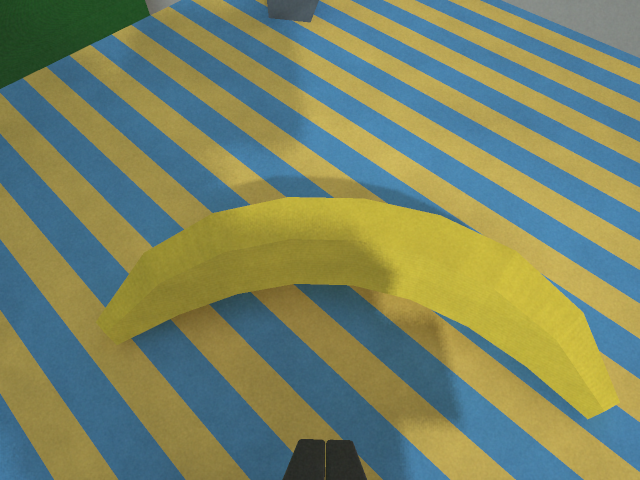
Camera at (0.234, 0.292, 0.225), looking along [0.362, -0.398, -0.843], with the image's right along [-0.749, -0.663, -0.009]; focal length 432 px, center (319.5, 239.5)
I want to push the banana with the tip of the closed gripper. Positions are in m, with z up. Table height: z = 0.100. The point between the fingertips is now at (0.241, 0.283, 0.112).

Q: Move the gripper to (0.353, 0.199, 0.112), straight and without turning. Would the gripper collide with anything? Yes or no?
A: Yes

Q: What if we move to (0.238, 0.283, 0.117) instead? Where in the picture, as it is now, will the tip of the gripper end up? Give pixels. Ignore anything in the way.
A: (336, 466)
